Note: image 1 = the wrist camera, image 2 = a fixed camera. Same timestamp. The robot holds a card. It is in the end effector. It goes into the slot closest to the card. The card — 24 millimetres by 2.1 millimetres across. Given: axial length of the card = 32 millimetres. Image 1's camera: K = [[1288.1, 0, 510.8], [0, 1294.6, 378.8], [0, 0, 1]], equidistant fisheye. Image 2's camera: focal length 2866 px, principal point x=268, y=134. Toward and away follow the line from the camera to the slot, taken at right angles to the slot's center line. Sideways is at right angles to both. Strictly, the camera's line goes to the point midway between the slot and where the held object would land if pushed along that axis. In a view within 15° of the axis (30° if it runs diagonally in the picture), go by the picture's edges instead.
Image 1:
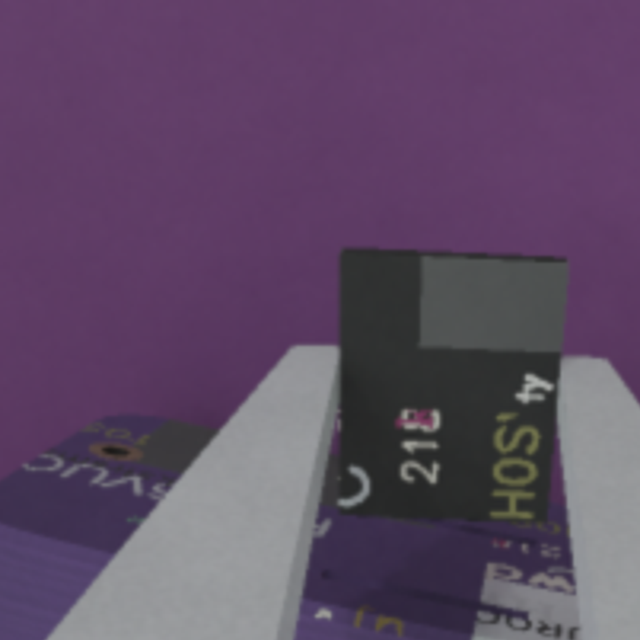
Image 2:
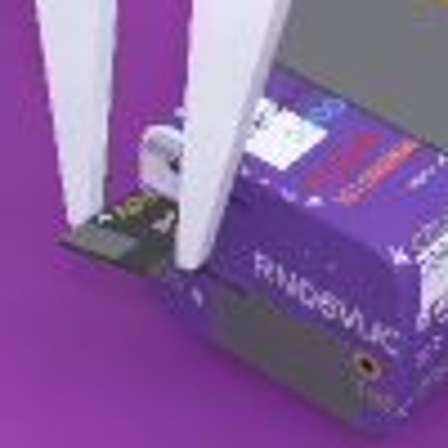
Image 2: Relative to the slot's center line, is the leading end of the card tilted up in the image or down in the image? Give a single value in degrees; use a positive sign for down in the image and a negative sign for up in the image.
3
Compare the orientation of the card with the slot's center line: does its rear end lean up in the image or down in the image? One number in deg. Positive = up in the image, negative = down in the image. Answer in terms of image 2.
3
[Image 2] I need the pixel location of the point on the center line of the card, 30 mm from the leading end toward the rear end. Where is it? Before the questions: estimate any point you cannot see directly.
x=107, y=254
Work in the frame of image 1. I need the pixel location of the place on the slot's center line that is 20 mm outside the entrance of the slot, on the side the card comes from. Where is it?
x=456, y=433
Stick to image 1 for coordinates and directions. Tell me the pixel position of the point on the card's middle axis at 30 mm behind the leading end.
x=453, y=272
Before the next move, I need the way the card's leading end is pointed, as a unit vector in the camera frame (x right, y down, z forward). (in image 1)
[-0.06, 0.90, 0.44]
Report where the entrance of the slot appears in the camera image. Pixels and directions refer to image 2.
x=207, y=185
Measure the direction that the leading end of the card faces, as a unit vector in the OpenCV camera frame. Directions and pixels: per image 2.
[0.51, -0.33, 0.79]
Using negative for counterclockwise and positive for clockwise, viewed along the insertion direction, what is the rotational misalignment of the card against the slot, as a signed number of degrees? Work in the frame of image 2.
-6°
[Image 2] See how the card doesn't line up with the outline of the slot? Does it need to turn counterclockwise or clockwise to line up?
clockwise
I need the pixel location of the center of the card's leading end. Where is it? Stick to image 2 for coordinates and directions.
x=178, y=207
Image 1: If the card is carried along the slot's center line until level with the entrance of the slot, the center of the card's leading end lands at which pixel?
x=427, y=595
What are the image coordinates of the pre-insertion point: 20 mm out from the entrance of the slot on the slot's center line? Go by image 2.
x=151, y=229
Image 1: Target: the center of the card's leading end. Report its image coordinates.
x=443, y=515
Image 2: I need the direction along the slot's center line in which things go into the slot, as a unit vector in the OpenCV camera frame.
[0.63, -0.50, 0.59]
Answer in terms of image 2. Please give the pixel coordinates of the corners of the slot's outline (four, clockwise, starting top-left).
x=167, y=158, x=248, y=204, x=248, y=213, x=167, y=167
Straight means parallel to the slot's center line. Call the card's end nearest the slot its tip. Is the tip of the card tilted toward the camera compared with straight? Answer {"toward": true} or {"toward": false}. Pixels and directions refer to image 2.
{"toward": false}
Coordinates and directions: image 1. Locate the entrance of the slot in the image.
x=425, y=595
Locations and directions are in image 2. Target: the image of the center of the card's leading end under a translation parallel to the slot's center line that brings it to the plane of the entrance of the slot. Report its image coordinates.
x=206, y=185
